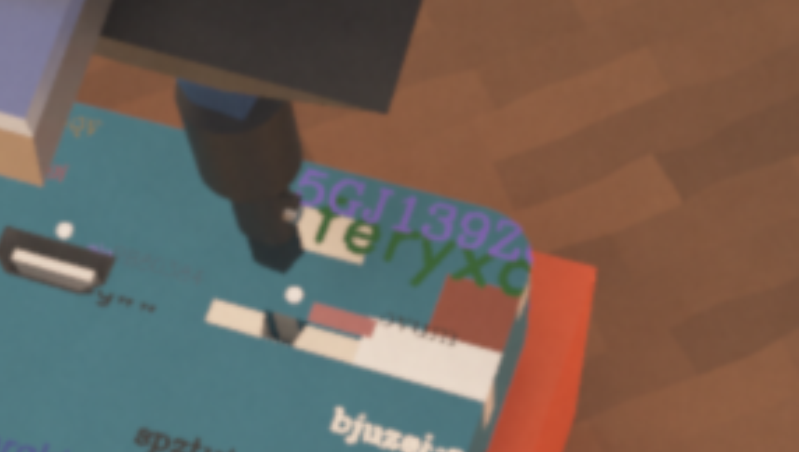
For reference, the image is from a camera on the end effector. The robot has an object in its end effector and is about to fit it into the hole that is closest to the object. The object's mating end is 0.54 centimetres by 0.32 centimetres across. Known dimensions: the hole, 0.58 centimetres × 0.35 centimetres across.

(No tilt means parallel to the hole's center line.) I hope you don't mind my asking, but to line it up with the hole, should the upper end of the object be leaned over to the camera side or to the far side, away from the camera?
Camera side

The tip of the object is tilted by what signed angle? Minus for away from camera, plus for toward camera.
+5°

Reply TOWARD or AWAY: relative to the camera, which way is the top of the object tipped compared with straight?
AWAY

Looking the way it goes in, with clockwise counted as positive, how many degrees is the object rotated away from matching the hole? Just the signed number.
+7

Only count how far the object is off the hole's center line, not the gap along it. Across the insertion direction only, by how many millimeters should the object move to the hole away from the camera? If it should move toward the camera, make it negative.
+1.0 mm

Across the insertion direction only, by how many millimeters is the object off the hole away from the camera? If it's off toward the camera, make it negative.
-1.0 mm

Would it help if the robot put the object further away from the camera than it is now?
Yes

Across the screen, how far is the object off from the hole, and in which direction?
1.6 mm to the right

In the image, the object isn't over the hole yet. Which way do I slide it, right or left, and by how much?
Left, 1.6 mm
